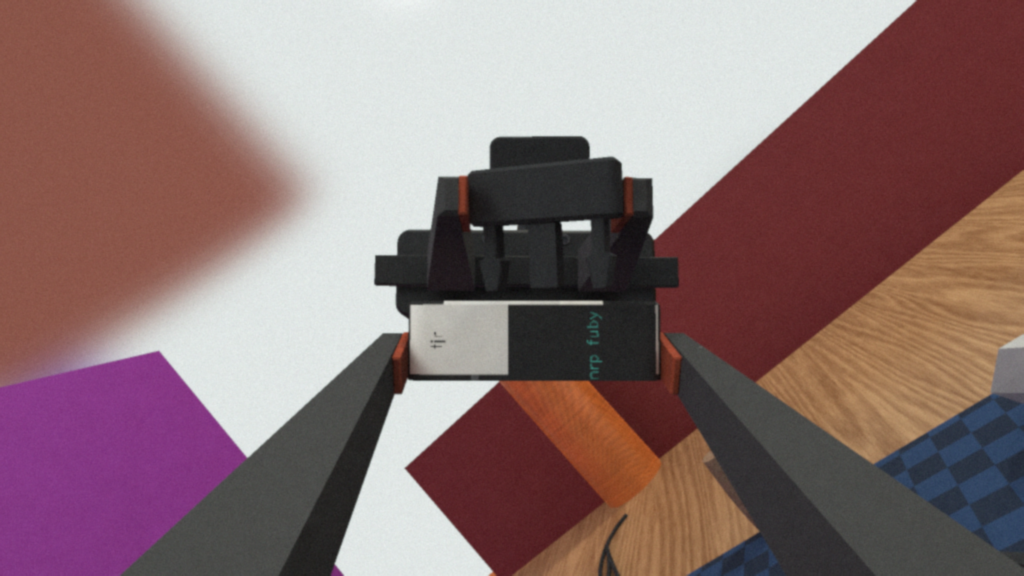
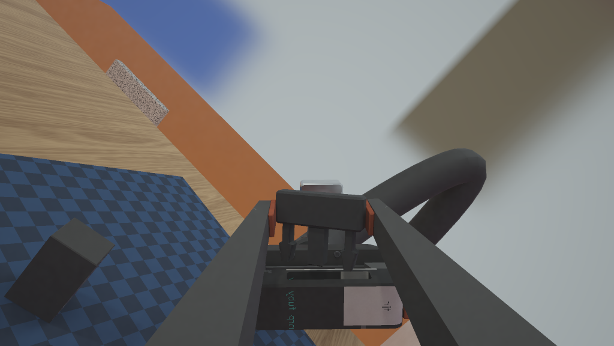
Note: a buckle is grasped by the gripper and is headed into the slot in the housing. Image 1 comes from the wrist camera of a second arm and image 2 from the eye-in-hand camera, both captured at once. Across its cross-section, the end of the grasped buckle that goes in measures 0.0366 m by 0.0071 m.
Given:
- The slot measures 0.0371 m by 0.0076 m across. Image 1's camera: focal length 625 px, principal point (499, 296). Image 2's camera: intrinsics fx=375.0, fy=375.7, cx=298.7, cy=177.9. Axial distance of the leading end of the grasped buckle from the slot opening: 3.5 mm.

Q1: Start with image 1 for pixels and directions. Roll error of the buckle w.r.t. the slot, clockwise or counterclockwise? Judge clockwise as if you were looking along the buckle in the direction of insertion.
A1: clockwise
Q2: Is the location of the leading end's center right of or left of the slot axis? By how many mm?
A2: 5.1 mm right
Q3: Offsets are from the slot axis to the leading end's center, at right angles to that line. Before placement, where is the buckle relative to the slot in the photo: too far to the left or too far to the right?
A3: It's too far to the right.
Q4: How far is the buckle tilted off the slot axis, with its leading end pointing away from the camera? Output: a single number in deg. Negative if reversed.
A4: +6.9
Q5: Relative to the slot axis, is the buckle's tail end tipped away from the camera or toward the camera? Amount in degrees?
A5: 6.9° toward
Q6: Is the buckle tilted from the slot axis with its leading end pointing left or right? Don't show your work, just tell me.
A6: right
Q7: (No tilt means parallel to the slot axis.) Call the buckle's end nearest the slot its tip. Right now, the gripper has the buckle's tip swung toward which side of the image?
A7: Right
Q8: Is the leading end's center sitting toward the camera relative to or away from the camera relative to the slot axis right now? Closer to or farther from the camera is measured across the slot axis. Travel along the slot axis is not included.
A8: toward
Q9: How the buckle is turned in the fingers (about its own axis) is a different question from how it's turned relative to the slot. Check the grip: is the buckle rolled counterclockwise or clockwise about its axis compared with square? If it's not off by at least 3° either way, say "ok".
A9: clockwise
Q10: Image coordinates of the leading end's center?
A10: (547, 288)
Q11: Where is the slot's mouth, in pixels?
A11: (528, 302)
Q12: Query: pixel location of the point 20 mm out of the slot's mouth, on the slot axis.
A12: (528, 229)
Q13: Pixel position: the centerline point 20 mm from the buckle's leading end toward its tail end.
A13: (544, 212)
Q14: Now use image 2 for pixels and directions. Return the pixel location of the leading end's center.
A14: (317, 263)
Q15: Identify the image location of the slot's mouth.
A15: (328, 275)
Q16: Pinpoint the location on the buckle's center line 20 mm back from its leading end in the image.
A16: (319, 220)
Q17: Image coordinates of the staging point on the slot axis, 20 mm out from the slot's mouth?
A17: (329, 232)
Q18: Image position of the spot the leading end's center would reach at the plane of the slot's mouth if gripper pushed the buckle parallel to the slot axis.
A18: (317, 271)
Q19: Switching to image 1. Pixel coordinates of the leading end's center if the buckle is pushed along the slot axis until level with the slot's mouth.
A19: (547, 301)
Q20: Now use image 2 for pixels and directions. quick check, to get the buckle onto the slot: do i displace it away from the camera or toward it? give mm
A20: toward the camera, 4.3 mm
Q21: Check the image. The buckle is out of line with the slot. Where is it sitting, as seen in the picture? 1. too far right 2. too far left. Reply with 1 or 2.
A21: 2
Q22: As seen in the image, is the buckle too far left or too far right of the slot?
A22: Too far left
